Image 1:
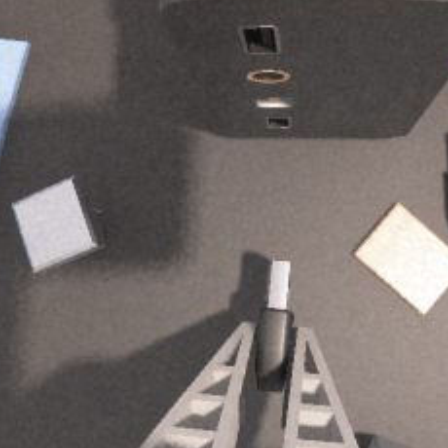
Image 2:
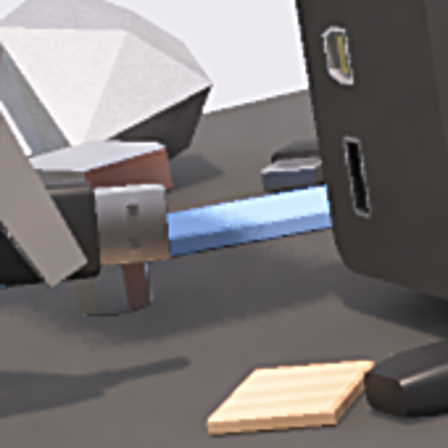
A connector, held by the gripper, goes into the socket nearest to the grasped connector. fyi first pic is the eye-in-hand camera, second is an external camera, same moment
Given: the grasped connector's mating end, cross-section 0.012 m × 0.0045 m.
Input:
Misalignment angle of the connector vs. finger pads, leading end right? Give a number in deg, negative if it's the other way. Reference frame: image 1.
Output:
0
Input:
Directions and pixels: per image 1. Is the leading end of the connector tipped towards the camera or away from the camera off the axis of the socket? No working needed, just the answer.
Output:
Away
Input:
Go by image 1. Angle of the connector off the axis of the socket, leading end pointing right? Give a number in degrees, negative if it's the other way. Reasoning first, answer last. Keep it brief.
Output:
Leading end at (282, 263)
30 mm back along its center line: (271, 382)
If it were straight, that would be at (282, 381)
The difference has a component of 10.7 px left
At about 3.96 px/mm, that's 10.7 / 3.96 = 2.7 mm
Its tail end leans asin(2.7 / 30) = 5° that way, so its leading end points right
Answer: 5
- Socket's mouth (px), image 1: (278, 123)
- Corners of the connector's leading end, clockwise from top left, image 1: (272, 259), (290, 260), (291, 266), (274, 264)
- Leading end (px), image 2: (164, 221)
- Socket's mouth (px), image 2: (357, 177)
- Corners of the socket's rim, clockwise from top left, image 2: (345, 140), (358, 142), (369, 213), (356, 210)
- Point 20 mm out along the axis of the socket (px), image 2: (250, 201)
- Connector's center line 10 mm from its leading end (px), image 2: (103, 227)
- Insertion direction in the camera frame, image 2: [0.80, -0.26, 0.54]
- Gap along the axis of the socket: 35.8 mm
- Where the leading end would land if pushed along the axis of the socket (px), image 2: (360, 177)
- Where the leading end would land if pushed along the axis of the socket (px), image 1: (283, 122)
